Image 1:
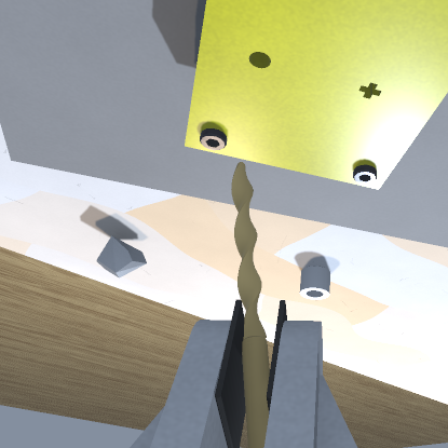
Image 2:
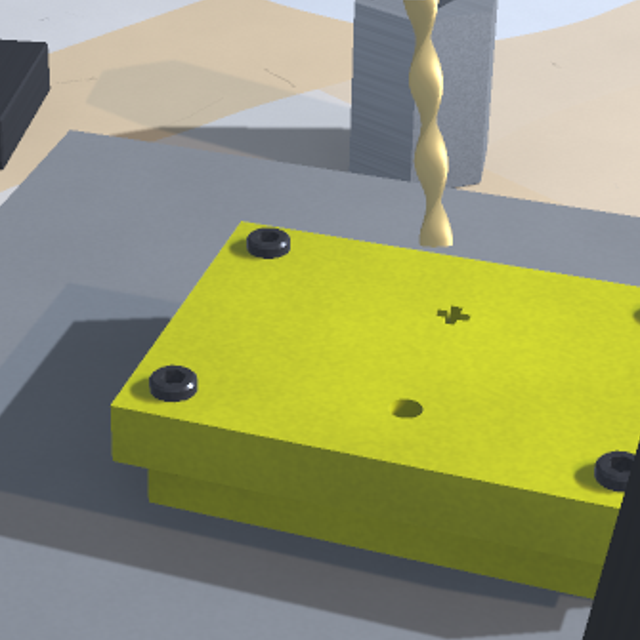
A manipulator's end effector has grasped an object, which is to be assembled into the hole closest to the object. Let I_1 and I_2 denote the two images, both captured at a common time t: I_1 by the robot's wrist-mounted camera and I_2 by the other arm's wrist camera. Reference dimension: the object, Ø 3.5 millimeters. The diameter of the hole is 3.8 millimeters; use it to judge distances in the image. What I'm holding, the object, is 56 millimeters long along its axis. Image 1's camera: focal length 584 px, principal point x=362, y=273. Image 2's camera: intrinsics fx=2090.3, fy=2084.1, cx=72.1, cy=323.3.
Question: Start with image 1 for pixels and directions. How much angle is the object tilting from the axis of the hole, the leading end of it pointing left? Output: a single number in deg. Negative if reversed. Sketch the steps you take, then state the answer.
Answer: Leading end at x=240, y=168
30 mm back along its center line: x=253, y=333
If it were straight, that would be at x=218, y=344
The difference has a component of 33.4 px right
At about 7.33 px/mm, that's 33.4 / 7.33 = 4.6 mm
Its tail end leans asin(4.6 / 30) = 9° that way, so its leading end points left
Final answer: 9

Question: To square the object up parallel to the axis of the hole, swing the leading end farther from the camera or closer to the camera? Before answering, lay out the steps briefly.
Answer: If it were straight, the object would be seen about 55° from end-on
It's seen about 48° from end-on
Its tail end leans 55 - 48 = 7° closer to the camera, so its leading end points farther from the camera
Final answer: Closer

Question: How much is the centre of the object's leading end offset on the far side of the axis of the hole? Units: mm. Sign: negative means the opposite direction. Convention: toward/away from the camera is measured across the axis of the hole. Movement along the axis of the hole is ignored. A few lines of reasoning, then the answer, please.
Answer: Image 1: leading end at x=240, y=168, hole at x=259, y=60
Image 2: leading end at x=436, y=244, hole at x=405, y=408
Let g be the gap along the axis, d the offset away from image 1's camera, and s the offset to the right in image 1
s ≈ -0.9 mm
In image 1 it looks 17.2 mm out along the axis: 0.71 g + 0.7 d = 17.2
In image 2 it looks 2.3 mm across the axis (right is positive): 0.99 d + 0.14 s = 2.3
Solving: g = 21.8 mm, d = 2.5 mm
Final answer: 2.5
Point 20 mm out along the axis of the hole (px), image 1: x=248, y=152
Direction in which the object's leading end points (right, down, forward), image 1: [-0.16, -0.85, 0.51]
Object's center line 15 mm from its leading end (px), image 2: x=427, y=106
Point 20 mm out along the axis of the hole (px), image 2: x=413, y=252
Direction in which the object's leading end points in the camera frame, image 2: [0.12, 0.93, 0.36]
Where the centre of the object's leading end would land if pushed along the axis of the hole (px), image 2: x=426, y=415
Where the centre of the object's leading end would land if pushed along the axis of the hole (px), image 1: x=253, y=69

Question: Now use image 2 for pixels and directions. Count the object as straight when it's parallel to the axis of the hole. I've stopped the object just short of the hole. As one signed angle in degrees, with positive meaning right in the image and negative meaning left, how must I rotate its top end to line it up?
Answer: 6°

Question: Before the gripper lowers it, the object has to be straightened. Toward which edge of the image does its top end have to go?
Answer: Right

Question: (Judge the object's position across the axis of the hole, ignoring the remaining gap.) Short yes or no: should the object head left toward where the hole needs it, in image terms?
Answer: Yes

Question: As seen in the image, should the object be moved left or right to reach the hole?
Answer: Left
